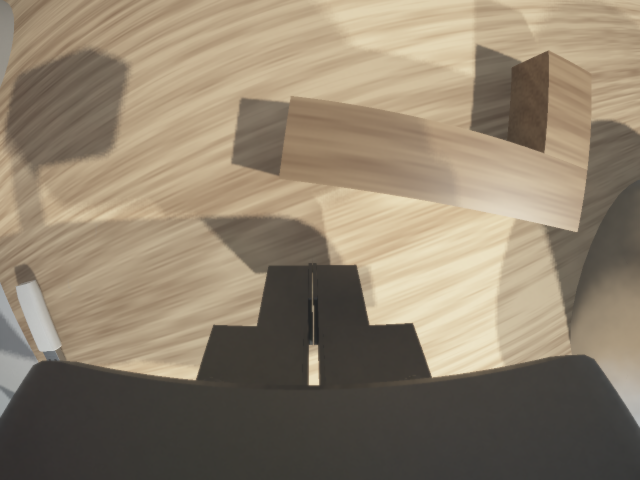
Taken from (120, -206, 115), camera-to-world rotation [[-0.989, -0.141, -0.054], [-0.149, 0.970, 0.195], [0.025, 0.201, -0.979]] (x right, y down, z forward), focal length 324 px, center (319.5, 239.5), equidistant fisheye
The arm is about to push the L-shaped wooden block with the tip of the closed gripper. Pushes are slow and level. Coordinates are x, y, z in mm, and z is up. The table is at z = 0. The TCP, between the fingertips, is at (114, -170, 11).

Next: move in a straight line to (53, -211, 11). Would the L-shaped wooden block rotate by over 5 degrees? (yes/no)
yes

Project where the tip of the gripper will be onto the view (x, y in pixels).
(497, 194)

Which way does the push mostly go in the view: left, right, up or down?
right

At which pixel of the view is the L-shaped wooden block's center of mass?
(480, 151)

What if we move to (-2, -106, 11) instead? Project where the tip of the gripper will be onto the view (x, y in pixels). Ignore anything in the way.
(518, 420)

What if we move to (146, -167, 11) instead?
(220, 279)

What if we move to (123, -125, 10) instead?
(273, 385)

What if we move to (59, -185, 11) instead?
(468, 263)

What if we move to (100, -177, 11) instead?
(355, 270)
